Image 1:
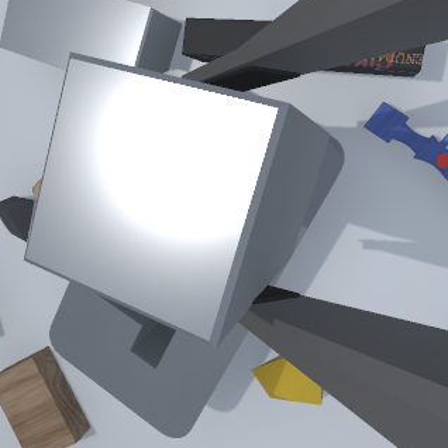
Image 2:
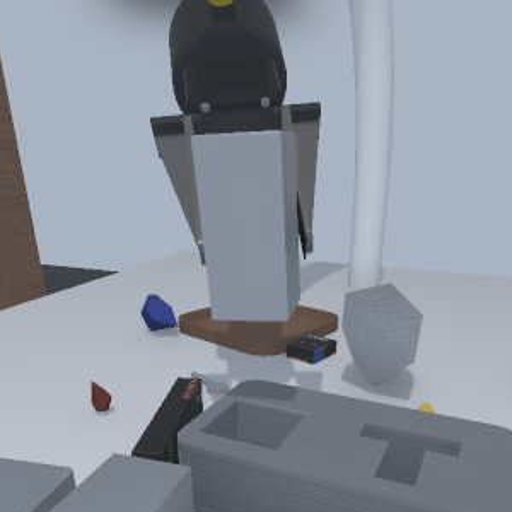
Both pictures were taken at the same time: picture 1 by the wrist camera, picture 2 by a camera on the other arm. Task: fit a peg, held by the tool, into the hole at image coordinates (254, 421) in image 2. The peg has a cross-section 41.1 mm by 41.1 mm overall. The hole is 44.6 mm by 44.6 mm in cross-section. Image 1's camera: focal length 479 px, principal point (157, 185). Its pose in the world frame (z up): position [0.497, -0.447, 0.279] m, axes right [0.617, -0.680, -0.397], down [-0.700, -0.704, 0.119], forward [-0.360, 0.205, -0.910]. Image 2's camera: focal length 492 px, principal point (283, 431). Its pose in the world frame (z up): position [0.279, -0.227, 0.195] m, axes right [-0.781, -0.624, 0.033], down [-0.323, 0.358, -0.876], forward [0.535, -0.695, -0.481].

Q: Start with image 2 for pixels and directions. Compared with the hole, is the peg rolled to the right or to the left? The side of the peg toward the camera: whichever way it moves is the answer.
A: right

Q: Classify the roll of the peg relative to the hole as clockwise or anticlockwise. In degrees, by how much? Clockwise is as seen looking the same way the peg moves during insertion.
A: 12° anticlockwise

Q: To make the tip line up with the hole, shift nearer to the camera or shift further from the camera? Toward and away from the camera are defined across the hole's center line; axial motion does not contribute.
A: nearer

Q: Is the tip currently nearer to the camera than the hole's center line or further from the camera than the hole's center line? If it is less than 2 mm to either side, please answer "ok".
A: further

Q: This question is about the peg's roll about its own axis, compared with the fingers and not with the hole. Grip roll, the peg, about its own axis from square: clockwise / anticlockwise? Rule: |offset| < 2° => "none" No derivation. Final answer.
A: clockwise

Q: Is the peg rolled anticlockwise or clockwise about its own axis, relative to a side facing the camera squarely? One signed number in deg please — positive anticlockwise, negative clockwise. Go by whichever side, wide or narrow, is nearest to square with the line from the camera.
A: -14

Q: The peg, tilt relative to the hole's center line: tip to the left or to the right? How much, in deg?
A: 4° right

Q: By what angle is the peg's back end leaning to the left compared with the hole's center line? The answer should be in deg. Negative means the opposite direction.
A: 4
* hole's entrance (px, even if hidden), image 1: (203, 157)
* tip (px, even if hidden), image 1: (249, 178)
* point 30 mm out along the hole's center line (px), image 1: (180, 162)
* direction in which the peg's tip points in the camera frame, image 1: [0.40, -0.04, 0.91]
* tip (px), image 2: (258, 310)
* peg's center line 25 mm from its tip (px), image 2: (255, 264)
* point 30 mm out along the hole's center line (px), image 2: (254, 370)
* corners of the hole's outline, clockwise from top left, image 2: (198, 430), (236, 398), (306, 413), (275, 449)
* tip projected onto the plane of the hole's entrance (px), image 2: (257, 396)
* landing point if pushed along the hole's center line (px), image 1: (276, 165)

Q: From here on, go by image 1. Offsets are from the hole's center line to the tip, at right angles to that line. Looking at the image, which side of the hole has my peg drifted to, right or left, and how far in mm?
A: Right, 33 mm

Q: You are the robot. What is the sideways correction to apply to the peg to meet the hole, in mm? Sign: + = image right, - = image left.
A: -33 mm
